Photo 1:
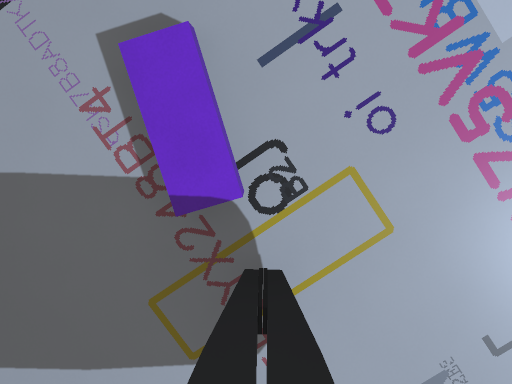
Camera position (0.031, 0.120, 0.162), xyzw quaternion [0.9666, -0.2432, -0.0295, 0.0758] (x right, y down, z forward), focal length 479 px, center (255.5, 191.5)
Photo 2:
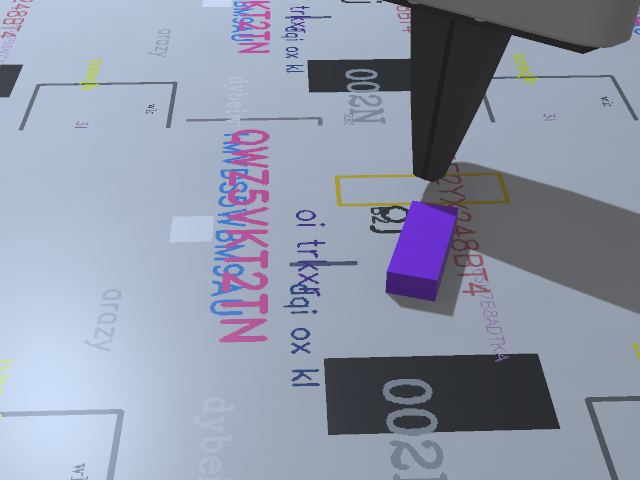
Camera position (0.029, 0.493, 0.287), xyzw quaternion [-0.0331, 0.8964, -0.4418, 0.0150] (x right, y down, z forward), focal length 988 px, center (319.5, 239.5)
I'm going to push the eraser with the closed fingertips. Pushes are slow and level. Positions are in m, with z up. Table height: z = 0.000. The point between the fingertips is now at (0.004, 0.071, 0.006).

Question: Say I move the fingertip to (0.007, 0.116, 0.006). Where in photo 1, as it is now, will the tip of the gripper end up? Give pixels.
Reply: (205, 161)

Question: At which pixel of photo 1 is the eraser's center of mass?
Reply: (185, 121)

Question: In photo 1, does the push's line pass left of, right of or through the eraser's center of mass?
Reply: Through it

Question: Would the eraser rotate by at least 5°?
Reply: No.

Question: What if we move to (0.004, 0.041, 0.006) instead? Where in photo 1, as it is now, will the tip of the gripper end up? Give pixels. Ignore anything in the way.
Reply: (303, 353)

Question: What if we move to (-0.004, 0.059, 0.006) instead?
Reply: (260, 321)
